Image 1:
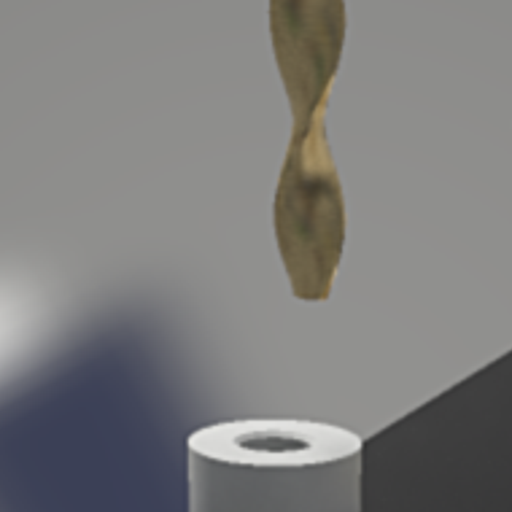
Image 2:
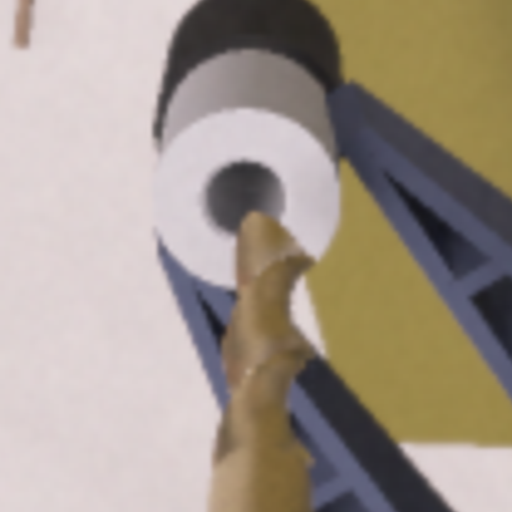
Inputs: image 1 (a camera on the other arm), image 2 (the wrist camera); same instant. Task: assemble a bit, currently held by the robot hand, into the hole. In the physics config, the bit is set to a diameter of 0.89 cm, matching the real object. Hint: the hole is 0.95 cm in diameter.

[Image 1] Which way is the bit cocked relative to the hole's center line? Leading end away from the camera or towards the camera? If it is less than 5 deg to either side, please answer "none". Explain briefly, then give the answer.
If it were straight, the bit would be seen about 83° from end-on
It's seen about 82° from end-on
Its tail end leans 83 - 82 = 1° towards the camera, so its leading end points away from the camera
Answer: none
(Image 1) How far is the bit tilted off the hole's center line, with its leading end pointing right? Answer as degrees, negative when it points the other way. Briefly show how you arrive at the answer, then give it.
Leading end at (310, 295)
30 mm back along its center line: (307, 33)
If it were straight, that would be at (315, 33)
The difference has a component of 7.7 px left
At about 8.68 px/mm, that's 7.7 / 8.68 = 0.9 mm
Its tail end leans asin(0.9 / 30) = 2° that way, so its leading end points right
Answer: 2
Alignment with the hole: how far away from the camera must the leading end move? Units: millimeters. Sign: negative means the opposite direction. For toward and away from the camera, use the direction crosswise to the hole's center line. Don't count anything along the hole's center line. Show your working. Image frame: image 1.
Image 1: leading end at (310, 295), hole at (275, 440)
Image 2: leading end at (275, 241), hole at (246, 201)
Let g be the gap along the axis, d the offset away from image 1's camera, and s the offset to the right in image 1
s ≈ 4.2 mm
In image 1 it looks 18.0 mm out along the axis: 0.97 g + 0.26 d = 18.0
In image 2 it looks 4.1 mm out along the axis: 0.33 g - 0.76 d - 0.55 s = 4.1
Solving: g = 18.6 mm, d = -0.3 mm
Answer: 0.3
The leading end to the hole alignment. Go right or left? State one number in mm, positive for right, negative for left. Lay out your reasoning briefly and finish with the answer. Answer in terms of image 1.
Leading end at (310, 295), hole at (275, 440)
Gap along the axis ≈ 18.7 mm
Pushed straight in, it lands at (307, 441)
Its miss has a component of 32.6 px right
Scale that way ≈ 7.71 px/mm
Offset = 32.6 / 7.71 = 4.2 mm
Answer: -4.2
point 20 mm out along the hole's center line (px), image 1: (276, 284)
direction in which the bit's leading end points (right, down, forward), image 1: [0.02, 0.95, 0.32]
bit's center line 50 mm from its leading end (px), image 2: (262, 463)
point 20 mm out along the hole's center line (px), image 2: (242, 263)
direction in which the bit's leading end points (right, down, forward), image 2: [0.02, -0.51, 0.86]
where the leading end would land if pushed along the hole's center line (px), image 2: (277, 185)
